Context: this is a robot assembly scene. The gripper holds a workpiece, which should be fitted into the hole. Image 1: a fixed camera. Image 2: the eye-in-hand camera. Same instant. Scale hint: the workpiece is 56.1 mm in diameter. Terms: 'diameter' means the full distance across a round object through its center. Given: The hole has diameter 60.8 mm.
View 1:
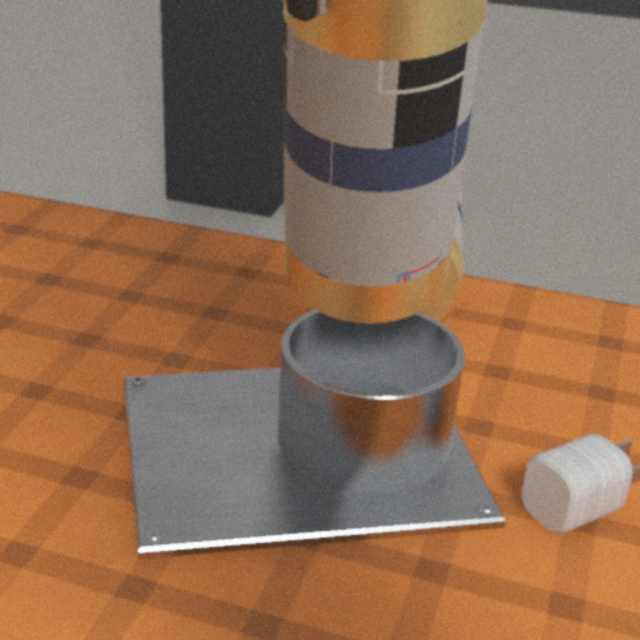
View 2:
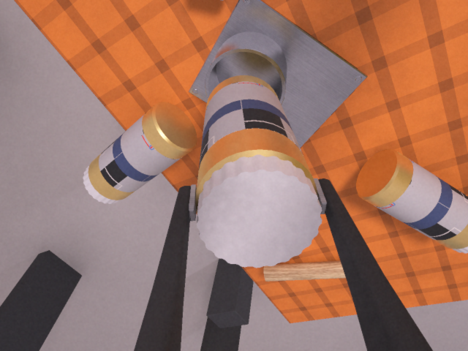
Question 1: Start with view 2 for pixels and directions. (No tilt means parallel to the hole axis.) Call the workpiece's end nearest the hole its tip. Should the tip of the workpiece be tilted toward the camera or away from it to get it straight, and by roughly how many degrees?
Toward the camera, 10°
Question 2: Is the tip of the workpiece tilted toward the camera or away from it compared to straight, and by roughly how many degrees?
Away from the camera, 10°
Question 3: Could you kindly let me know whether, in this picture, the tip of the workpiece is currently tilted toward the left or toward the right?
The tip is tilted toward the left.
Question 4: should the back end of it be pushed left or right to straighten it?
left
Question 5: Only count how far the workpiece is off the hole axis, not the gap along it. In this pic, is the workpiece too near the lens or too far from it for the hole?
Too far
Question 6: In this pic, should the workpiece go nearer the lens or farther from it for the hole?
Nearer
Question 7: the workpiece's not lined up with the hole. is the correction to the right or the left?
to the left
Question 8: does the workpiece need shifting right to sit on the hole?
no
